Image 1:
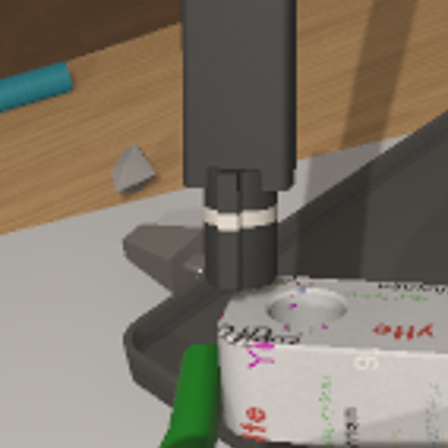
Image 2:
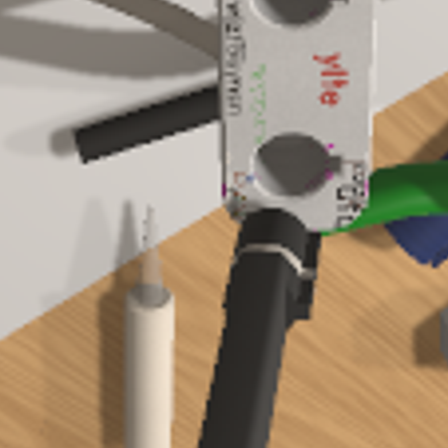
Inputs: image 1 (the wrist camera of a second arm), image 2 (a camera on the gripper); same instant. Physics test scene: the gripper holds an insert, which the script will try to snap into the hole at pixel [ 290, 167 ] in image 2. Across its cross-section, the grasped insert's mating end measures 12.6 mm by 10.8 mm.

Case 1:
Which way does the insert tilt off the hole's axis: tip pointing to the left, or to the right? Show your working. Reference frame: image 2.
Tip at x=274, y=235
30 mm back along its center line: x=249, y=366
If it were straight, that would be at x=285, y=367
The difference has a component of 36.0 px to the left
At about 7.38 px/mm, that's 36.0 / 7.38 = 4.9 mm
Its rear end leans asin(4.9 / 30) = 9° that way, so its tip points to the right
Answer: Right

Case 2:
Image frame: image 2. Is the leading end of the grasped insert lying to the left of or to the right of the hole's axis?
Left

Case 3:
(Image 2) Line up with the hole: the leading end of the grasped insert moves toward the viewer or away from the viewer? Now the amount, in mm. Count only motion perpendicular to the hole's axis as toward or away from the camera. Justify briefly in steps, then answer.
Image 2: tip at x=274, y=235, hole at x=290, y=167
Image 1: tip at x=241, y=279, hole at x=306, y=306
Let g be the gap along the axis, d the offset away from image 2's camera, and s the offset to the right in image 2
s ≈ -3.5 mm
In image 2 it looks 9.8 mm out along the axis: 0.55 g + 0.83 d + 0.01 s = 9.8
In image 1 it looks 4.4 mm out along the axis: 0.89 g + 0.05 d - 0.46 s = 4.4
Solving: g = 2.6 mm, d = 10.1 mm
Answer: 10.1 mm toward
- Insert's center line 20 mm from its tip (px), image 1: x=239, y=148
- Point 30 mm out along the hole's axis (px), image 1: x=300, y=112
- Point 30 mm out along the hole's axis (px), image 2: x=305, y=293
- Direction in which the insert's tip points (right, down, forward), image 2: [0.17, -0.65, 0.74]
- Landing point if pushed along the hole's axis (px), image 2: x=273, y=225
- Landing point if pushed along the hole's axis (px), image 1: x=241, y=295

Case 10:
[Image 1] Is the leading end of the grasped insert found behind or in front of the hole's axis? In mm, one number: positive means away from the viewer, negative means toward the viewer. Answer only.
4.8
